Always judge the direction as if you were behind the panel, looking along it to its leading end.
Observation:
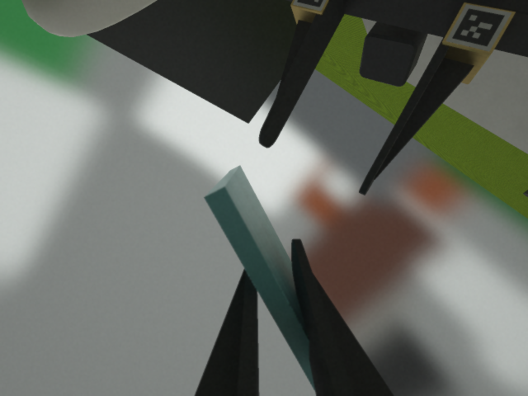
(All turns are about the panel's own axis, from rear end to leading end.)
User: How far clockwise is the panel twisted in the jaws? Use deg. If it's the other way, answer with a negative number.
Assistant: -25
